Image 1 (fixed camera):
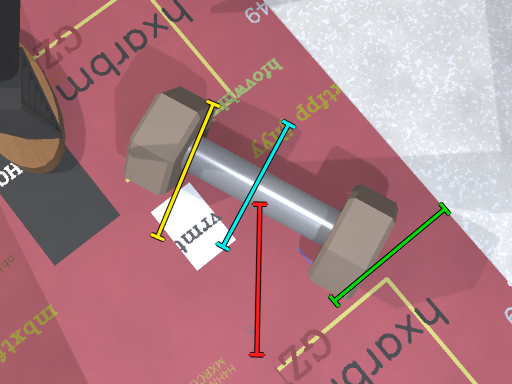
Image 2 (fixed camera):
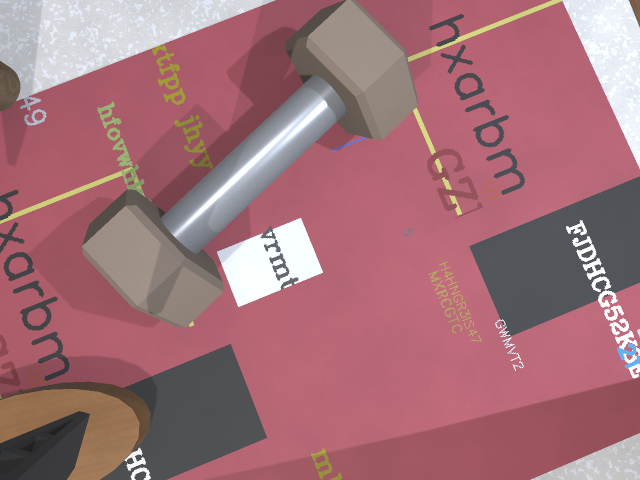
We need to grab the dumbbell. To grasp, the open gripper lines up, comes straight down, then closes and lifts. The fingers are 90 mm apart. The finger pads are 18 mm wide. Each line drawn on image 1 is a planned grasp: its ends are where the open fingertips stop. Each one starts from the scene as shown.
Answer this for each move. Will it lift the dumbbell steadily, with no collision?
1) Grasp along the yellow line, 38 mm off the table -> No
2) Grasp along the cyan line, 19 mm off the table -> Yes
